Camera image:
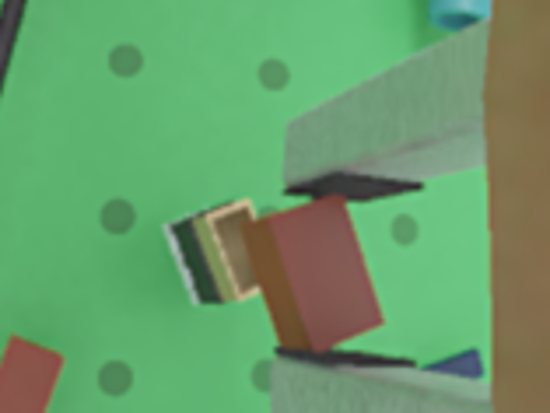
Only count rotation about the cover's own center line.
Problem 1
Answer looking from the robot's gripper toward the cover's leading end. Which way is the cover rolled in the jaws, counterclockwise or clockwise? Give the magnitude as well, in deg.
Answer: 23.0° counterclockwise
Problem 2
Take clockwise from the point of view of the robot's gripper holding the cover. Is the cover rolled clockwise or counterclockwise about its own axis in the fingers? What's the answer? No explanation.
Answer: counterclockwise
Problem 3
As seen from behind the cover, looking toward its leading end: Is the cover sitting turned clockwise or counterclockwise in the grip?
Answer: counterclockwise
